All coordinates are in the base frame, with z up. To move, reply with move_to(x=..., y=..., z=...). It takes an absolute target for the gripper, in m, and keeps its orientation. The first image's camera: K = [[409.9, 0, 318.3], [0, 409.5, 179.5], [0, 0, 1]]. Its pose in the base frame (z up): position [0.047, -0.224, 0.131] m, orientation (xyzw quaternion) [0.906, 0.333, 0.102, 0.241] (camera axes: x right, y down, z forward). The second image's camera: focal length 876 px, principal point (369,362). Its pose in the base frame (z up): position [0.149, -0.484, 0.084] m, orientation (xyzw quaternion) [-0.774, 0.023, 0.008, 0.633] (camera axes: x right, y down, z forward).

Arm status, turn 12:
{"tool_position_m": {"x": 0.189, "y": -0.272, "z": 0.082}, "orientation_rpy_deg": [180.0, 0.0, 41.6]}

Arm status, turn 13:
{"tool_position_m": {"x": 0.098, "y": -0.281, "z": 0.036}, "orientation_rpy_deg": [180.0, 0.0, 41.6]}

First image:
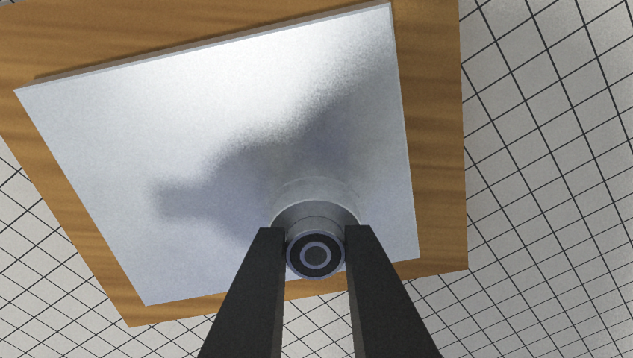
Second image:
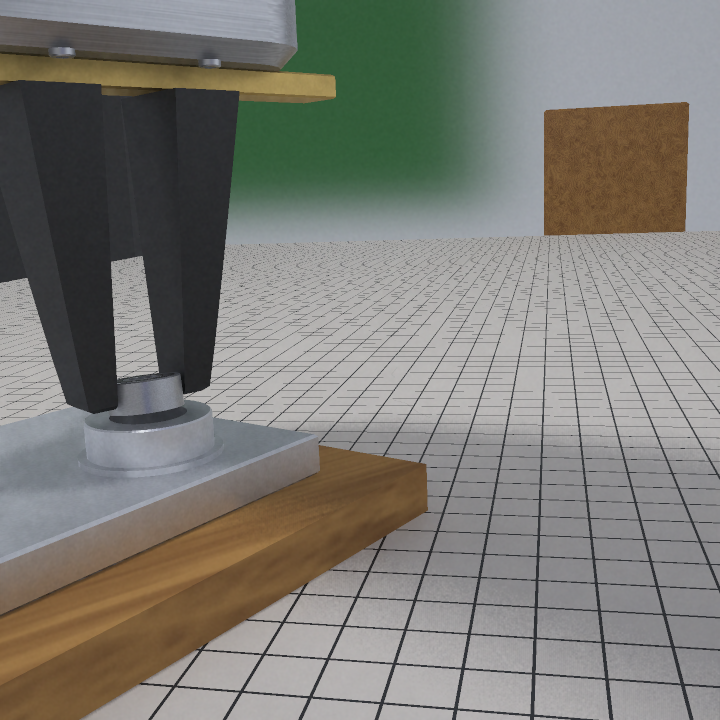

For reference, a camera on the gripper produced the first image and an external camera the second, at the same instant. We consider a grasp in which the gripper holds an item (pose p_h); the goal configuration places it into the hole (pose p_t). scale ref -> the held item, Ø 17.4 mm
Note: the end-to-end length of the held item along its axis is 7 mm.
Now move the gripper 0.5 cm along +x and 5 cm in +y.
move_to(x=0.103, y=-0.231, z=0.036)

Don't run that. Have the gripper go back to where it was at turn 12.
move_to(x=0.189, y=-0.272, z=0.082)

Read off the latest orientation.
[180.0, 0.0, 41.6]
